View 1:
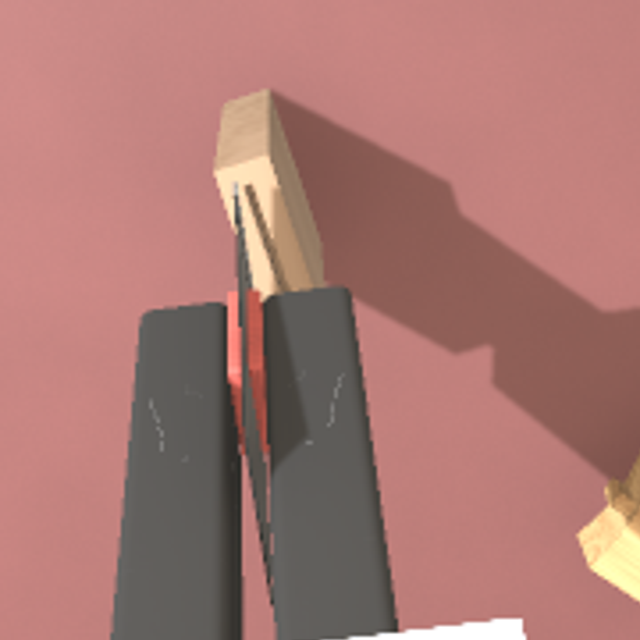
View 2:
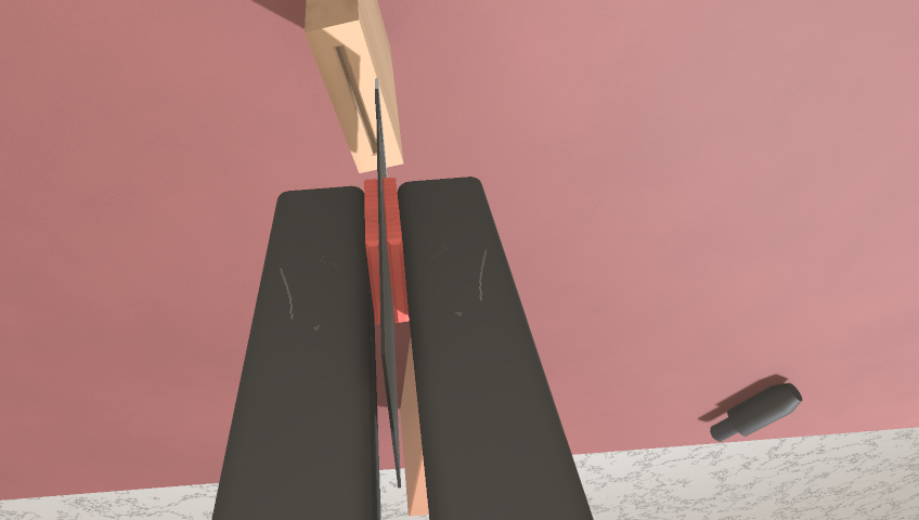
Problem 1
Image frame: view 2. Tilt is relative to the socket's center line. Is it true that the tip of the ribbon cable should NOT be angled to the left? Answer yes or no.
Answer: no
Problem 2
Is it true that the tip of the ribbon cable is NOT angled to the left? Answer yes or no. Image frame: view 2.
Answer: yes
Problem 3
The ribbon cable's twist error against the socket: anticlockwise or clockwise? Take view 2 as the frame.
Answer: The twist error is clockwise.
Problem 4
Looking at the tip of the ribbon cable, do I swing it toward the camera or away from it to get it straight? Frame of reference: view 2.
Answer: Toward
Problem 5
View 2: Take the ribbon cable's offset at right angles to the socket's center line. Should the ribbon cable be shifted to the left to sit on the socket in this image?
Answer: Yes
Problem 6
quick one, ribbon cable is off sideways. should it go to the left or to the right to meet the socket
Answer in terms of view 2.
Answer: to the left
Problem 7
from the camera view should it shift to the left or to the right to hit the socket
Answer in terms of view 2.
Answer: to the left
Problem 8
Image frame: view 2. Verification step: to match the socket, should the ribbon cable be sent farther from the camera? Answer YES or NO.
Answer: NO
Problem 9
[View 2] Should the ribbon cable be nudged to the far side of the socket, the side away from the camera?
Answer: No
